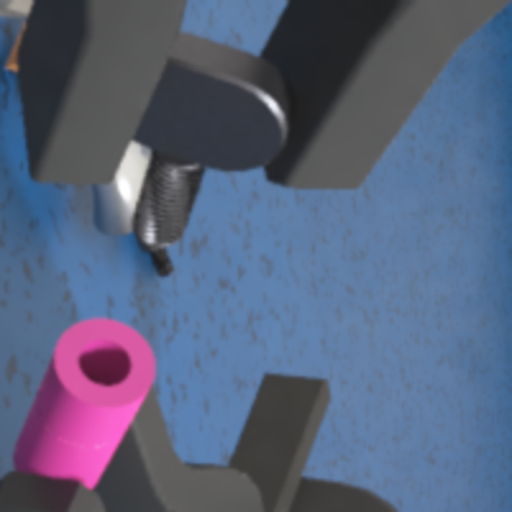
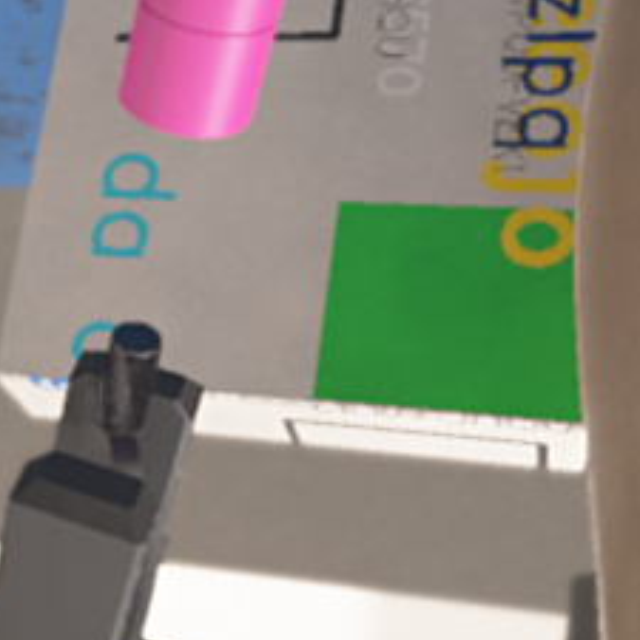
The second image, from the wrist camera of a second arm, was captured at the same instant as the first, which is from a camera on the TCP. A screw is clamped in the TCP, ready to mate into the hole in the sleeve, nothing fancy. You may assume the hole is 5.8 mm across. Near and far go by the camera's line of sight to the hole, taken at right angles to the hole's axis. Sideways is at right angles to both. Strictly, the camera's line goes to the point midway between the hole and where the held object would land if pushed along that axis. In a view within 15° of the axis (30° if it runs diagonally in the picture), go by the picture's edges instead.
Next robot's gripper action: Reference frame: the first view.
Swing the screw's tail end 5° to the right and 3° further from the camera, pivoting on its tip. Move the screw 1 mm to the right and 1 mm further from the camera. Then slide it straight in.
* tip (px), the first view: [158, 226]
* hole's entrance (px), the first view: [104, 362]
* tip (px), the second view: [137, 337]
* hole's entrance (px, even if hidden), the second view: [184, 103]
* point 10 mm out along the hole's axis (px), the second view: [159, 203]
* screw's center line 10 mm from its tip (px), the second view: [120, 410]
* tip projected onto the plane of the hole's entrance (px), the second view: [197, 97]
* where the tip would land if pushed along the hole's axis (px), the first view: [90, 368]
